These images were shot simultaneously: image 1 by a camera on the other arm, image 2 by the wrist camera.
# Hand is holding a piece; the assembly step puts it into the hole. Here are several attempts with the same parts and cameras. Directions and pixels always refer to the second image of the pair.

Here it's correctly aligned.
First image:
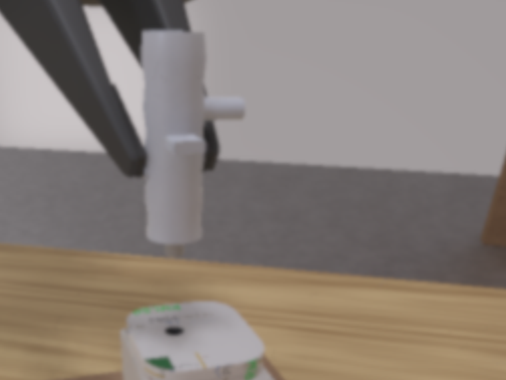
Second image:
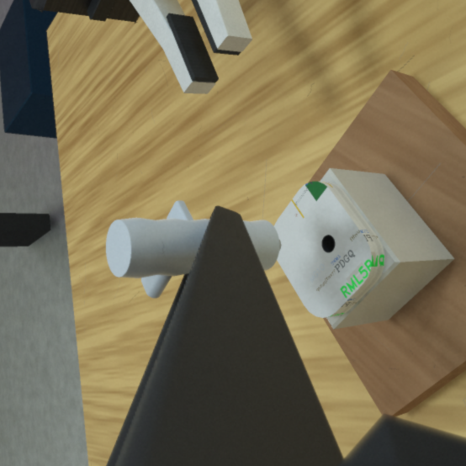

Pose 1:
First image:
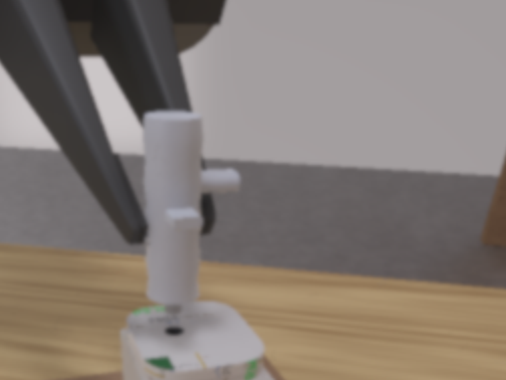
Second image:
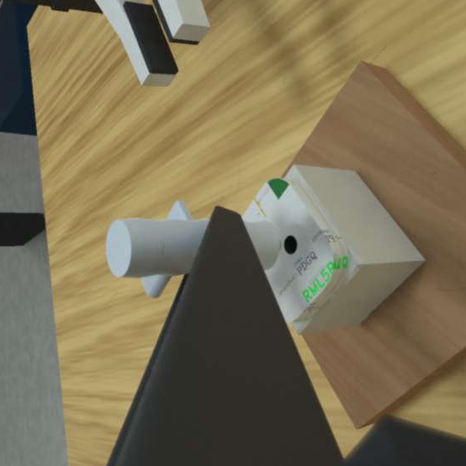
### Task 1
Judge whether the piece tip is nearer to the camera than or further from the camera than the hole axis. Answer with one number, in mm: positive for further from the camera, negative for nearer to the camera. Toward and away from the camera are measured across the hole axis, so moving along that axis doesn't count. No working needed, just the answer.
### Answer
-0.3
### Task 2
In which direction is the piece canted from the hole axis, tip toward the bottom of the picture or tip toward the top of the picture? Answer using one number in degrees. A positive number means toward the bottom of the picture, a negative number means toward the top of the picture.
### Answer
0
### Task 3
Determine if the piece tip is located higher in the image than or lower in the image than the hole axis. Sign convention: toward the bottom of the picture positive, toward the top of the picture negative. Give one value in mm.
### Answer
-0.1
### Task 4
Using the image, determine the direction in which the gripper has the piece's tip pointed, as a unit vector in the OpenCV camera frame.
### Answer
[0.78, -0.02, 0.62]
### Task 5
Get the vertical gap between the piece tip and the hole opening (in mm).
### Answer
6.7 mm
